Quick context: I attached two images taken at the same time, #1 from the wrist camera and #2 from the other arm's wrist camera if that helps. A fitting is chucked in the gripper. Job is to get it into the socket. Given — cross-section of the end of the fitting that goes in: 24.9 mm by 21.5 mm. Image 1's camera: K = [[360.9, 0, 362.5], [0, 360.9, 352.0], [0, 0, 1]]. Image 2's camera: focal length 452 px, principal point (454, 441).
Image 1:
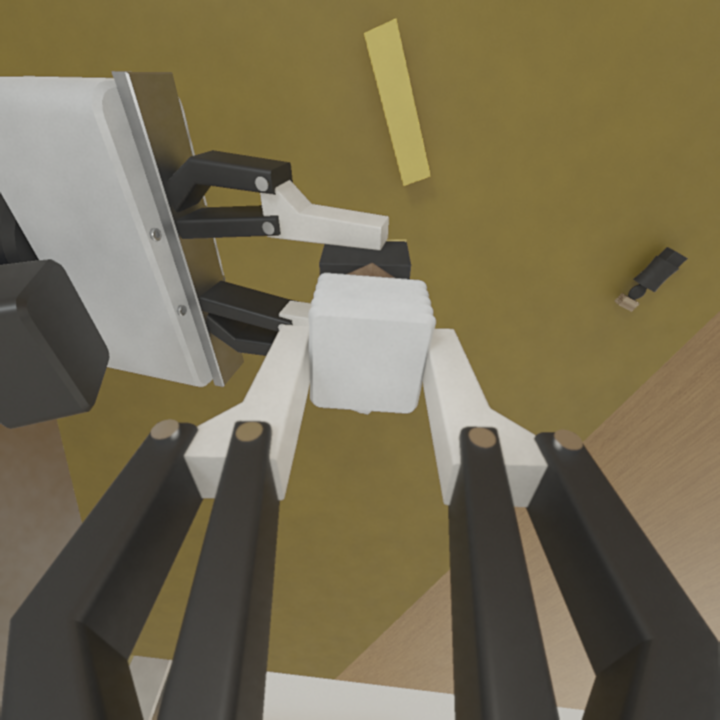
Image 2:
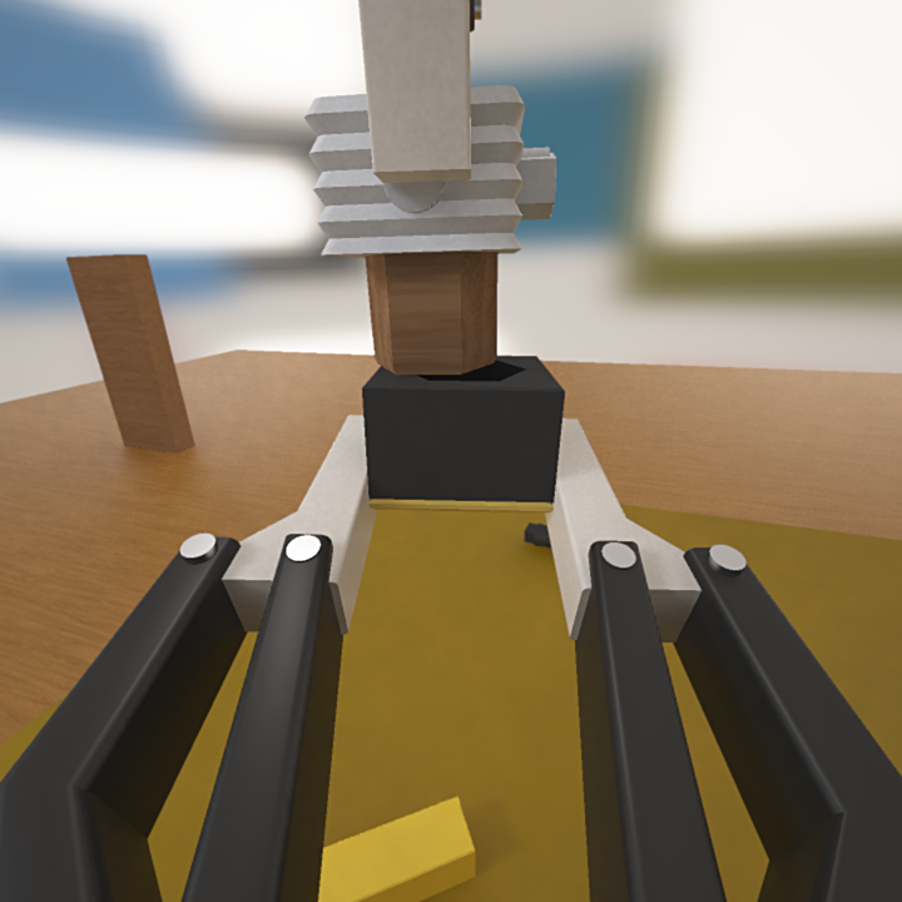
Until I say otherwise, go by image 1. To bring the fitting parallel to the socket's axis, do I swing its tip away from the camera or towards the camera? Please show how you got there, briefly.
Tip at (369, 295)
30 mm back along its center line: (368, 344)
If it were straight, that would be at (368, 347)
The difference has a component of 3.2 px towards the camera
At about 2.83 px/mm, that's 3.2 / 2.83 = 1.1 mm
Its rear end leans asin(1.1 / 30) = 2° that way, so its tip points away from the camera
So: Towards
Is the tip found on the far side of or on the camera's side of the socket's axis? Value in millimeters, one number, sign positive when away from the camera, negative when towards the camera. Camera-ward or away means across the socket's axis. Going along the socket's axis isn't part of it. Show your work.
Image 1: tip at (369, 295), socket at (364, 308)
Image 2: tip at (435, 363), socket at (463, 368)
Let g be the gap along the axis, d the offset away from image 1's camera, and s the offset to the right in image 1
s ≈ 1.5 mm
In image 1 it looks -4.6 mm out along the axis: 0.52 g + 0.86 d - 0.01 s = -4.6
In image 2 it looks 0.9 mm out along the axis: 0.98 g + 0.21 s = 0.9
Solving: g = 0.6 mm, d = -5.7 mm
So: -5.7
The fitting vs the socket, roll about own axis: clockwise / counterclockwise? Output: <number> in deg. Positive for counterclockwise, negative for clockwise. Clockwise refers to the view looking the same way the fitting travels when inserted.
-4
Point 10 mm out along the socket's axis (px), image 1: (363, 324)
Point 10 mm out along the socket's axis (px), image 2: (464, 316)
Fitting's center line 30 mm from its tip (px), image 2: (428, 195)
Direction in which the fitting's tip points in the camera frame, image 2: [0.03, 0.93, 0.36]
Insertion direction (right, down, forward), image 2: [-0.01, 0.93, 0.36]
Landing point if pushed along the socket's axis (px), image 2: (435, 366)
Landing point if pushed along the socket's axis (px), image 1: (369, 294)
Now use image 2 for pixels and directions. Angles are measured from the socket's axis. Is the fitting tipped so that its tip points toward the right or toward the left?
Its tip points toward the right.
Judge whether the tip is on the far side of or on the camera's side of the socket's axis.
Far side
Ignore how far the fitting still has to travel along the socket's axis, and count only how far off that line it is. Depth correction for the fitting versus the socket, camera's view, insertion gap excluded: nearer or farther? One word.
nearer
